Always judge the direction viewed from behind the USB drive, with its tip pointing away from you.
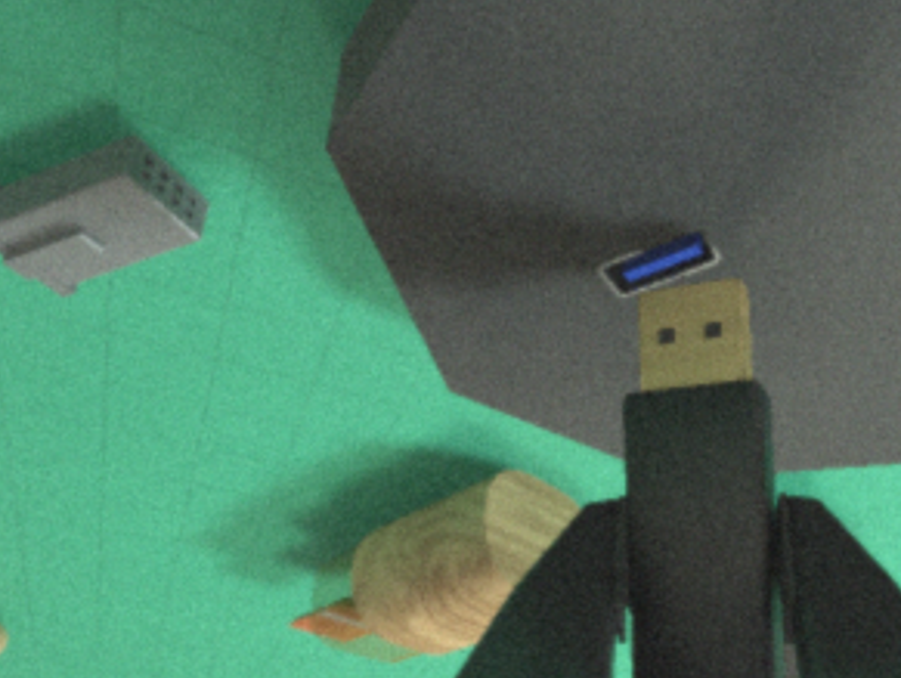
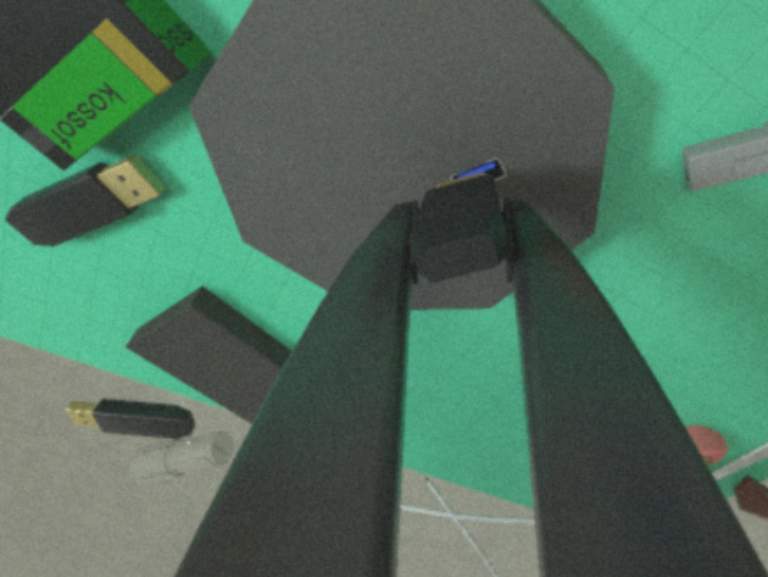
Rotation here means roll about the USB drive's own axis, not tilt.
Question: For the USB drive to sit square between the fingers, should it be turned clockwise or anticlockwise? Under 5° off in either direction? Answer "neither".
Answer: clockwise
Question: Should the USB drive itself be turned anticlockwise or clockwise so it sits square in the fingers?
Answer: clockwise
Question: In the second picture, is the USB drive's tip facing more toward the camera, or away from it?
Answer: away
